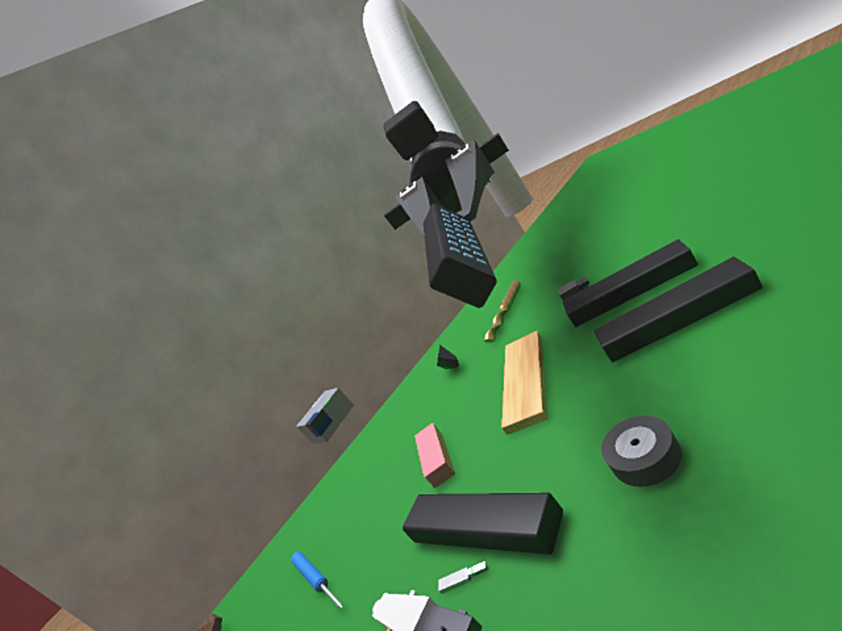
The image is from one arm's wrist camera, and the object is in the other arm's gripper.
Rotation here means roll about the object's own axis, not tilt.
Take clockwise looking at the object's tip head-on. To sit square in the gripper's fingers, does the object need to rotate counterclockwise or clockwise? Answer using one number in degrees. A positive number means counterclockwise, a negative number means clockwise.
-30
